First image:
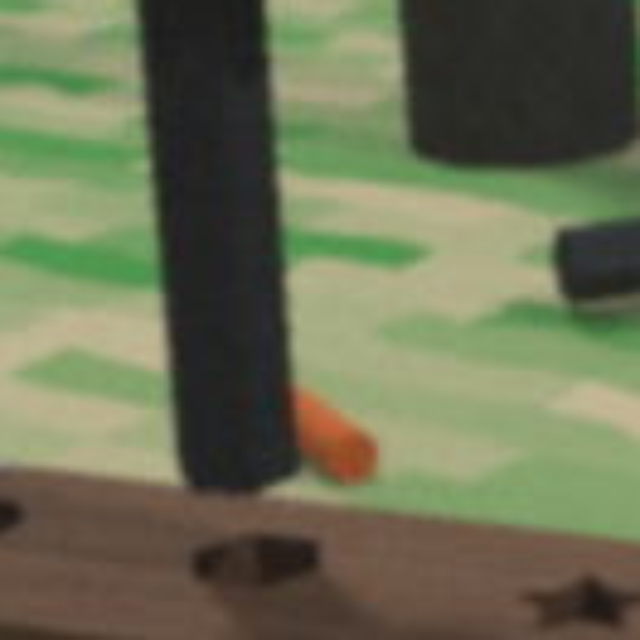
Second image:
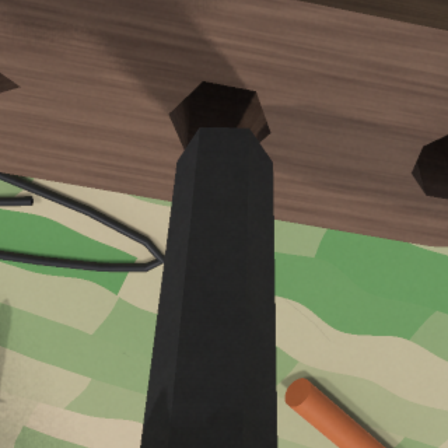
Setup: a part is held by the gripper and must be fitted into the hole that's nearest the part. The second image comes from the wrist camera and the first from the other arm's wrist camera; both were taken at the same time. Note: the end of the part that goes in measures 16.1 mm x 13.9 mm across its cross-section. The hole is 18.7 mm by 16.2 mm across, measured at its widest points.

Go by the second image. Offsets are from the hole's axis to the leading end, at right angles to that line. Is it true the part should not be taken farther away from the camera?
No
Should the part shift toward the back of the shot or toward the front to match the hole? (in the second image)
Toward the back
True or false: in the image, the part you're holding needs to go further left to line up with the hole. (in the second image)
True
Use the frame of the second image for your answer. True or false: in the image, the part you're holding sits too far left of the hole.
False
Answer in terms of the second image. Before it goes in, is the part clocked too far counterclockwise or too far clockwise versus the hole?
counterclockwise
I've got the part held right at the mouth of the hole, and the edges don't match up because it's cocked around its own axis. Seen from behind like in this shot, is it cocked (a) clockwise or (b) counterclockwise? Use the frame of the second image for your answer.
b
